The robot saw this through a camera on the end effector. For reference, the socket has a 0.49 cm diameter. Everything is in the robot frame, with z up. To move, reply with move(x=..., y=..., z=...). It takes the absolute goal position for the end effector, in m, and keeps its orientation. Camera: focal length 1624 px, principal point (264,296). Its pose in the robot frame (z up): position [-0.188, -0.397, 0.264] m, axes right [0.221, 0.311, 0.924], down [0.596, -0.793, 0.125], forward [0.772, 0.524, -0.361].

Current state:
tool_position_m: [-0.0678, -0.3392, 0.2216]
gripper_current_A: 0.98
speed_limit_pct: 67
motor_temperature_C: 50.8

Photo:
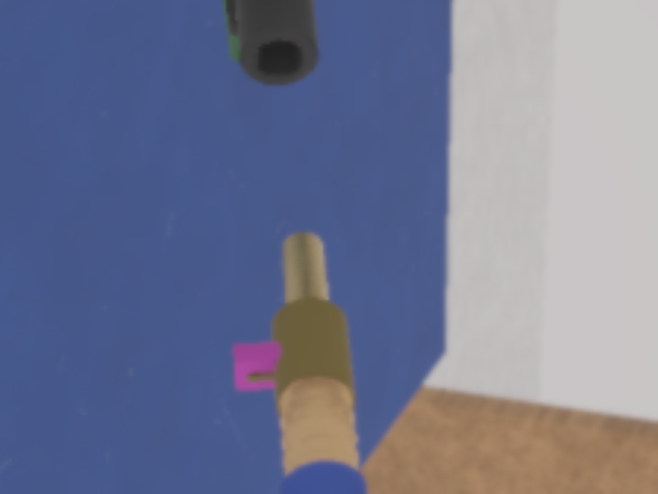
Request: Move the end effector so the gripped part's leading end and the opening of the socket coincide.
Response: move(x=-0.0828, y=-0.3274, z=0.2186)

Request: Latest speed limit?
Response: 67%
